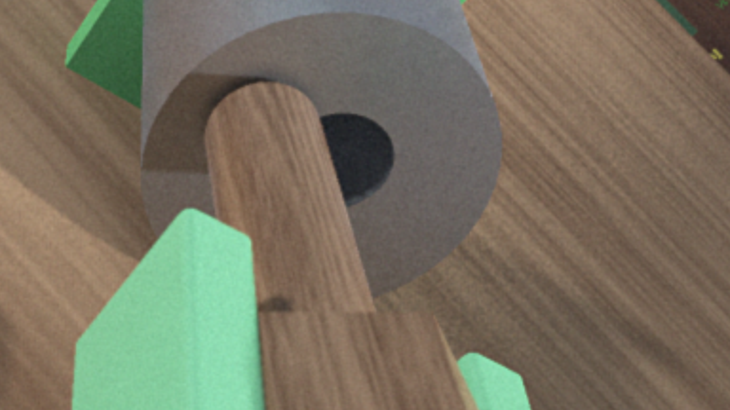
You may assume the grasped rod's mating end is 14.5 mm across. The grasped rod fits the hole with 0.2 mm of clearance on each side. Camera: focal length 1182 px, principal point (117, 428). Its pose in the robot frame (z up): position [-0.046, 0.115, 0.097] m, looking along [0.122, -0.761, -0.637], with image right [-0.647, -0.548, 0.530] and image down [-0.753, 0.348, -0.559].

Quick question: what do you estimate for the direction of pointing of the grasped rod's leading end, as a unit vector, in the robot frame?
[0.63, -0.78, -0.08]
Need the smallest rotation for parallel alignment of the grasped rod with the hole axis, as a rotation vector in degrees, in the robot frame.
[-4, -3, 0]
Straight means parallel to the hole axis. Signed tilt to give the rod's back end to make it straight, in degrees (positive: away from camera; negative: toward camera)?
+3°
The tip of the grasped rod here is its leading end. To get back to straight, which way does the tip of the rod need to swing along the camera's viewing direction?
Toward the camera
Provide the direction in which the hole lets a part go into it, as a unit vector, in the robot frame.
[0.63, -0.78, 0.00]
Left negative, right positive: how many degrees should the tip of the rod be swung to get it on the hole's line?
4°
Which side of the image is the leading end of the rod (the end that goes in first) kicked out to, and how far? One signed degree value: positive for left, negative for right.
4°
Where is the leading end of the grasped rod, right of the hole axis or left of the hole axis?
Left
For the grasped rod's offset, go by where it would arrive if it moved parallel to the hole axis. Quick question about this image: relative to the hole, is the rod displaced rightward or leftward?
It's displaced leftward.
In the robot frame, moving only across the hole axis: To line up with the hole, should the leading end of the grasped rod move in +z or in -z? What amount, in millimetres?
1.0 mm +z
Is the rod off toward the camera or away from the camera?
toward the camera
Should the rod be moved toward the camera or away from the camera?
away from the camera
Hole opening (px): (335, 162)
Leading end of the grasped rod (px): (262, 135)
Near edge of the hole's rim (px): (330, 114)
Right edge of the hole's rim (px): (394, 152)
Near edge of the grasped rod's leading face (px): (253, 83)
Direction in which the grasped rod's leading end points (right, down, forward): [-0.02, -0.69, 0.72]
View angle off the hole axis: 36 deg
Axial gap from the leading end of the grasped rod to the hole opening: 1.7 mm
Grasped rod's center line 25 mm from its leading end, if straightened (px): (275, 264)
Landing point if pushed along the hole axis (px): (261, 127)
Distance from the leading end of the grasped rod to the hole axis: 11.3 mm
